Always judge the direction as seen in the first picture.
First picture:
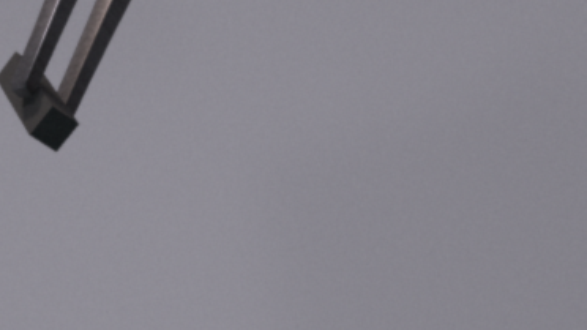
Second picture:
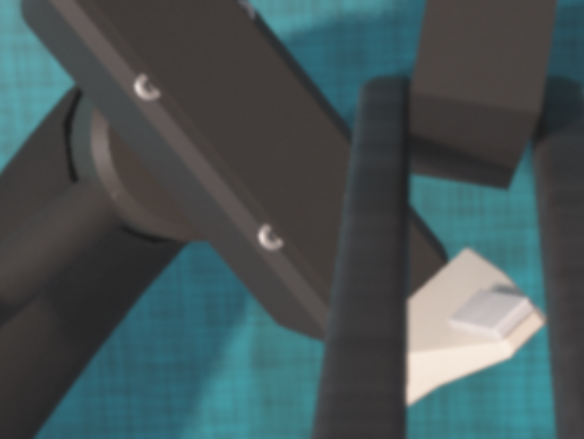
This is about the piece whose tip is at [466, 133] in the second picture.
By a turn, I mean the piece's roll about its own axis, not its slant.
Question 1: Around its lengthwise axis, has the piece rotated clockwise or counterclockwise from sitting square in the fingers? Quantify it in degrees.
counterclockwise, 9°
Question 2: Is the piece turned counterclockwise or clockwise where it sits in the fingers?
counterclockwise
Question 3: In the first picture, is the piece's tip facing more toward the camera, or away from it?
toward
